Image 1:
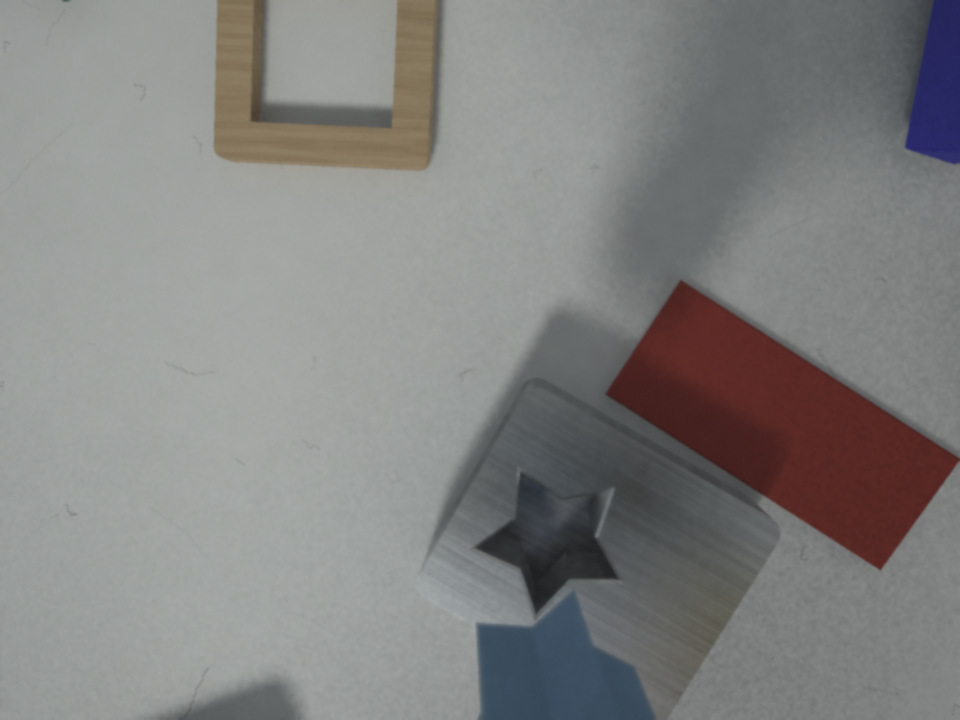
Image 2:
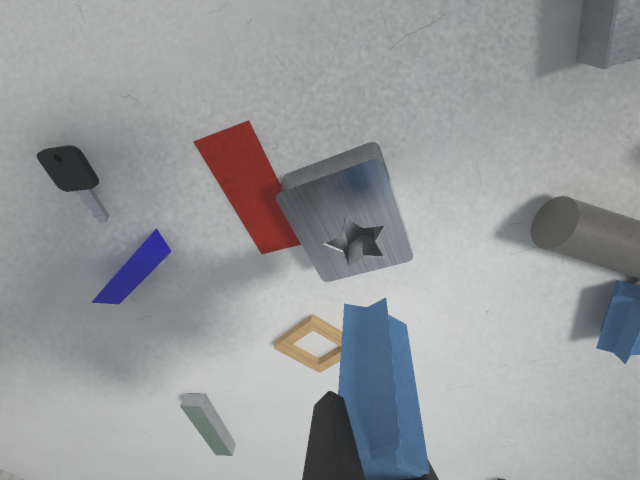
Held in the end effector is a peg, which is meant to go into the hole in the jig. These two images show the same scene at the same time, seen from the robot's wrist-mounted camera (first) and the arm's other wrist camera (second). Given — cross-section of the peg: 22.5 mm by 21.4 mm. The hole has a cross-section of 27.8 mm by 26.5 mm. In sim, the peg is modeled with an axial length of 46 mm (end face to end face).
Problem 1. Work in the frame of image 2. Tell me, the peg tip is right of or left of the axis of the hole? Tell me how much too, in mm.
right, 4 mm
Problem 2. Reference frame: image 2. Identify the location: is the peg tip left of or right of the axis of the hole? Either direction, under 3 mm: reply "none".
right
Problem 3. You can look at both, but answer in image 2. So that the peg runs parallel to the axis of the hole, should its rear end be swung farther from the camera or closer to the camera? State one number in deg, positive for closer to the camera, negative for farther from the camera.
-5
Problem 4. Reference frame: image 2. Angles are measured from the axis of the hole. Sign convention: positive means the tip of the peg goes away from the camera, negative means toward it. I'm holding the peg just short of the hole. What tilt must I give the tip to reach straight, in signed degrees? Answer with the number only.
-5
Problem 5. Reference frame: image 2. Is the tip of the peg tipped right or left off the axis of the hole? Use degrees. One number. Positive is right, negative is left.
+1
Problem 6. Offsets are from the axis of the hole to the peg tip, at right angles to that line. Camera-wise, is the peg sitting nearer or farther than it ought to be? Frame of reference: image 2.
nearer
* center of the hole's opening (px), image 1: (552, 542)
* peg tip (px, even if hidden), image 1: (546, 664)
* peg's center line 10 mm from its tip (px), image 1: (554, 704)
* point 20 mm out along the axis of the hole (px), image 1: (556, 578)
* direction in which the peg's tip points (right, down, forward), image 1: [-0.03, -0.14, 0.99]
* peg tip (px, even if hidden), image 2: (371, 318)
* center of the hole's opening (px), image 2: (357, 243)
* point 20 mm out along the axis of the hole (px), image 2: (357, 273)
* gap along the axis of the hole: 44 mm
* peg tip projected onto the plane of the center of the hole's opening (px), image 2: (366, 240)
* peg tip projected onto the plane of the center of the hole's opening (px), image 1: (540, 560)
